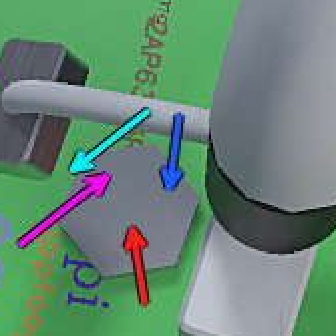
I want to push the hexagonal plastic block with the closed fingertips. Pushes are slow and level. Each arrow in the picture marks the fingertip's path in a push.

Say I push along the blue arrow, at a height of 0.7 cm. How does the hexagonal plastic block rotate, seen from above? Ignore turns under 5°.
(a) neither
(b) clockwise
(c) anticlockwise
b
